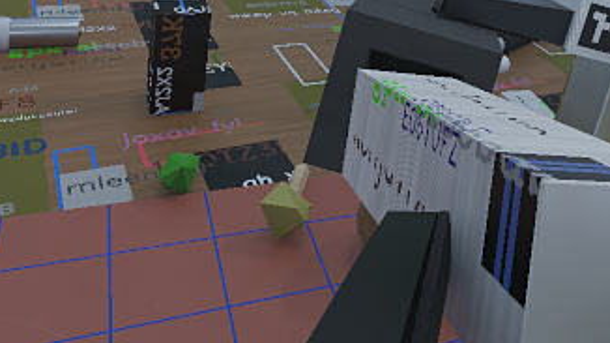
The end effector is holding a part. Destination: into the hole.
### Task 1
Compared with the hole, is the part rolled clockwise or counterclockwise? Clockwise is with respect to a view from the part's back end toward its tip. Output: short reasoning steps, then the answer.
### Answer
Across its tip, its midline runs from (391, 176) to (406, 73)
Matched to the hole, that would run from (385, 175) to (412, 74)
So it's rolled about 7° counterclockwise
Answer: Counterclockwise
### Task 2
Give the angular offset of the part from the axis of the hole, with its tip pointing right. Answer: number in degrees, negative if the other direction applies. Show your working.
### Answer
Tip at (399, 124)
50 mm back along its center line: (500, 200)
If it were straight, that would be at (369, 250)
The difference has a component of 118.2 px right
At about 7.53 px/mm, that's 118.2 / 7.53 = 15.7 mm
Its back end leans asin(15.7 / 50) = 18° that way, so its tip points left
Answer: -18
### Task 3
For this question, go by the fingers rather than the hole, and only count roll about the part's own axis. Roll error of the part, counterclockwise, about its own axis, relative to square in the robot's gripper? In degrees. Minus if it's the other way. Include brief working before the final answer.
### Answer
Across its tip, its midline runs from (391, 176) to (406, 73)
Square in the fingers, that would run from (399, 175) to (398, 73)
So it's rolled about 9° clockwise
Answer: -9
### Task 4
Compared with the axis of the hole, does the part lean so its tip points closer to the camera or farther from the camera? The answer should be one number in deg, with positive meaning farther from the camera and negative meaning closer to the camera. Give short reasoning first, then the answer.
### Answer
Tip at (399, 124)
50 mm back along its center line: (500, 200)
If it were straight, that would be at (369, 250)
The difference has a component of 65.9 px closer to the camera
At about 7.39 px/mm, that's 65.9 / 7.39 = 8.9 mm
Its back end leans asin(8.9 / 50) = 10° that way, so its tip points farther from the camera
Answer: 10
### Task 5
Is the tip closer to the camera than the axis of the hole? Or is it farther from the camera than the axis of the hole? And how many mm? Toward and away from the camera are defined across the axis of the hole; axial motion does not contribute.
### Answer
1.9 mm closer
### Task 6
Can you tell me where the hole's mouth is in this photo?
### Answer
(402, 108)
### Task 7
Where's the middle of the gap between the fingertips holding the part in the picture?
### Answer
(565, 236)
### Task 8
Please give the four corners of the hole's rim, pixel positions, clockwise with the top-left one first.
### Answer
(370, 50), (461, 77), (434, 166), (344, 140)
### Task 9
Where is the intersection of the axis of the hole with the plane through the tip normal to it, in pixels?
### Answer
(397, 133)
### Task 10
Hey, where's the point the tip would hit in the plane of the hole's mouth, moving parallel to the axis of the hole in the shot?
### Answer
(404, 100)
